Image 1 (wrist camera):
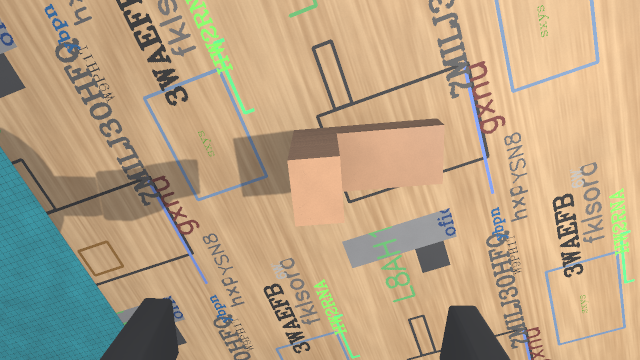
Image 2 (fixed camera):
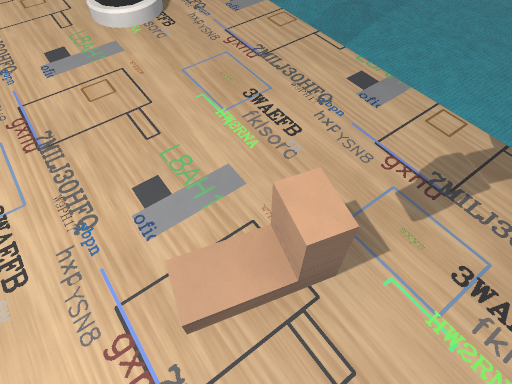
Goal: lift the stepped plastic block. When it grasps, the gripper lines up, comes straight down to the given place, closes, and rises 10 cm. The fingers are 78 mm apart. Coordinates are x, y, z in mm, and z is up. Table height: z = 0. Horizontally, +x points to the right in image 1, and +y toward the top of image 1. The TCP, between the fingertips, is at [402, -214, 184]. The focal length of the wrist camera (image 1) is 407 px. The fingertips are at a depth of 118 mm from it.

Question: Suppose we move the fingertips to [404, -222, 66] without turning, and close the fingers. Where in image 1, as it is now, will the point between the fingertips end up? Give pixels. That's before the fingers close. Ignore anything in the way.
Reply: [318, 190]

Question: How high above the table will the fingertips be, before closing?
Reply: 66 mm

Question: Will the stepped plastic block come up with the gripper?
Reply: No

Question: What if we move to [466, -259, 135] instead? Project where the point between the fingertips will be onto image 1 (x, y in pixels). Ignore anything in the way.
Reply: [458, 329]

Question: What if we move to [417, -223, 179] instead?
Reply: [359, 341]

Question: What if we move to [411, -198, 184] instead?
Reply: [345, 283]
